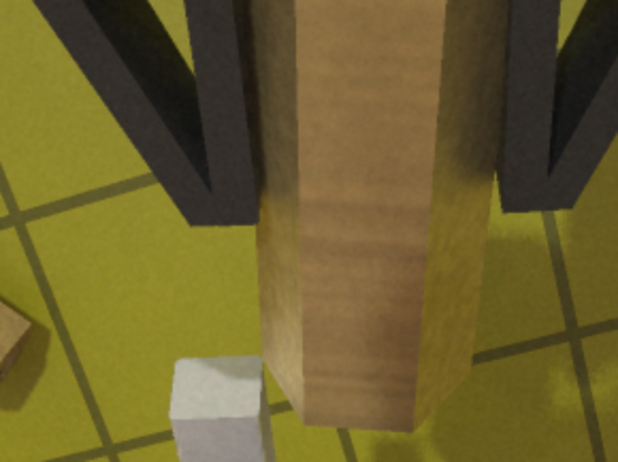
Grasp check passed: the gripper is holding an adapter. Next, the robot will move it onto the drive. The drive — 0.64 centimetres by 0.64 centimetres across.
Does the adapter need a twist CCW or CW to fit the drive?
It needs a 5° twist CCW.
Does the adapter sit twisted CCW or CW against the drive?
It sits twisted 5° CW.
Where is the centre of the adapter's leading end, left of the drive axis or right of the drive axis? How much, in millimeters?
Right, 10.7 mm
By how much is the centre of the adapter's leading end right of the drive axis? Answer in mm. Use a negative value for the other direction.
10.7
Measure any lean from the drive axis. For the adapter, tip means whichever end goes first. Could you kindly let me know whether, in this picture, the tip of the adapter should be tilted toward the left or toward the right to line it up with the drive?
The tip should be tilted toward the right.
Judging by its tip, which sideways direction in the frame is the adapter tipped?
Left
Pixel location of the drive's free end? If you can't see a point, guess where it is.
[216, 386]
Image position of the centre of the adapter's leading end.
[365, 368]
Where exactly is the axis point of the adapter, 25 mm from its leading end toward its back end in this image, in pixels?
[377, 24]
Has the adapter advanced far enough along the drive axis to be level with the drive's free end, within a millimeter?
Yes
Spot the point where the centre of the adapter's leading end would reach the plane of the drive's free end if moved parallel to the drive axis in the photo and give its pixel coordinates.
[366, 375]
